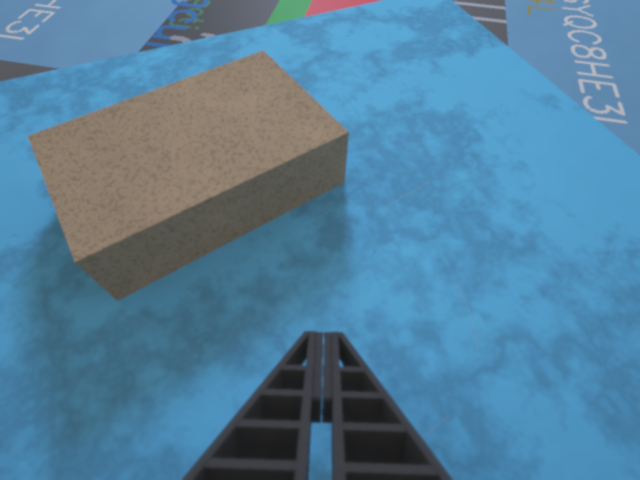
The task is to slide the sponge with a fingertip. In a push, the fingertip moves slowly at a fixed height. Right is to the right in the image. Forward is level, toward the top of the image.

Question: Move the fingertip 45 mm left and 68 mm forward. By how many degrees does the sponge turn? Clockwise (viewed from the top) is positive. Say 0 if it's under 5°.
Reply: 0
